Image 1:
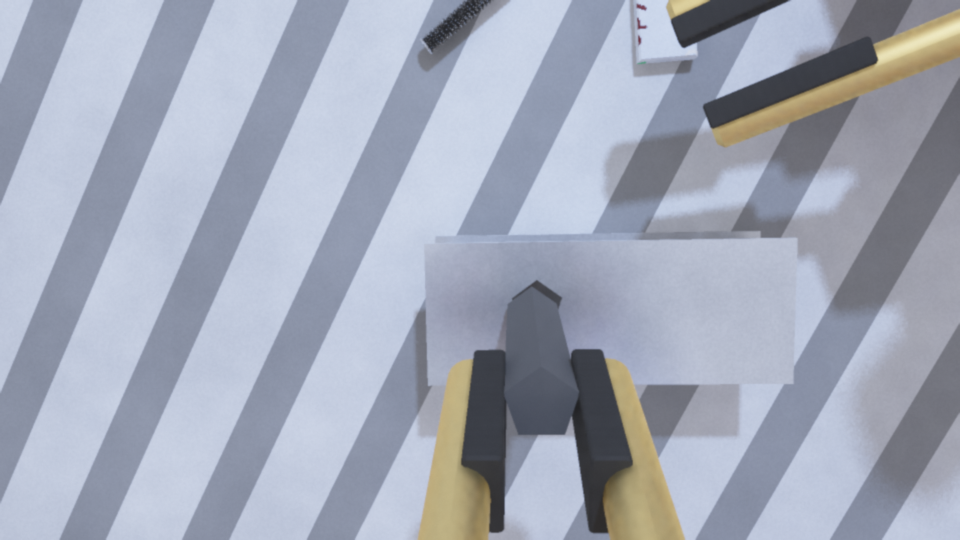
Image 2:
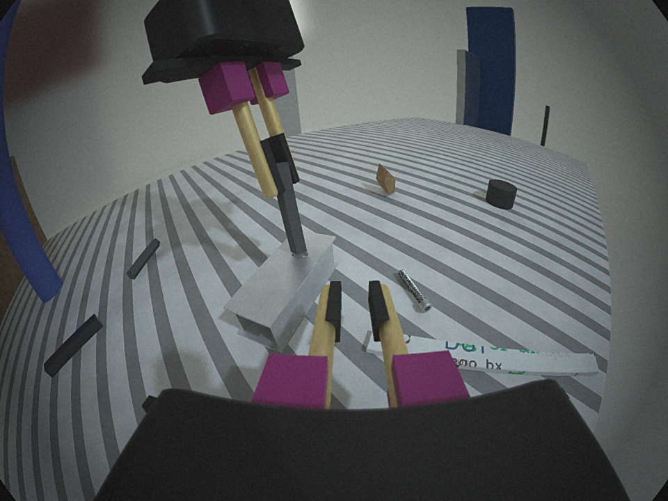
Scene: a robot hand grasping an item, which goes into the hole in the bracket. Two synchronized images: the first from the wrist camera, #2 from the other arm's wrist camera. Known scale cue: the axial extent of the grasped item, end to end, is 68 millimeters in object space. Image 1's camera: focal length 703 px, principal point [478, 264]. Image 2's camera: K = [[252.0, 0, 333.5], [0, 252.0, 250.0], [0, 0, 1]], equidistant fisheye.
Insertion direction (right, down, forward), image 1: [0.05, -0.11, 0.99]
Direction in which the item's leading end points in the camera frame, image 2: [0.12, 0.82, 0.56]
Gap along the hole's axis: 2.3 mm
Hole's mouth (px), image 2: [300, 253]
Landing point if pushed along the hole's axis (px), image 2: [299, 252]
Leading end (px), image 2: [299, 249]
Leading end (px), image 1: [532, 311]
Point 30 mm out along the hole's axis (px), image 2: [294, 219]
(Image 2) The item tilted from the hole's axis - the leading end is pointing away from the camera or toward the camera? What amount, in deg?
Toward, 2 deg
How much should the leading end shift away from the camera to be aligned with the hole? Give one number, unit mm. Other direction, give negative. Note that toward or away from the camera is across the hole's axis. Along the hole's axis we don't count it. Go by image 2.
-1.8
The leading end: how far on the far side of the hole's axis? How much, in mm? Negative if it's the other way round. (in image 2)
+1.8
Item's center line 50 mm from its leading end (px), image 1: [538, 370]
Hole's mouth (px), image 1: [537, 306]
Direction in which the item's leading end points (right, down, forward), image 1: [0.05, -0.17, 0.98]
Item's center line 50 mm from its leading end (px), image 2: [285, 190]
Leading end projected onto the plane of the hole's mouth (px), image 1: [531, 310]
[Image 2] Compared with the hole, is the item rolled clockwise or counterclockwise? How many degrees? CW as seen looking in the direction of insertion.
0 deg
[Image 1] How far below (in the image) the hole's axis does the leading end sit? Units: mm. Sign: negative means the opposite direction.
+1.1
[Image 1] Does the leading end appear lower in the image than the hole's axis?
Yes
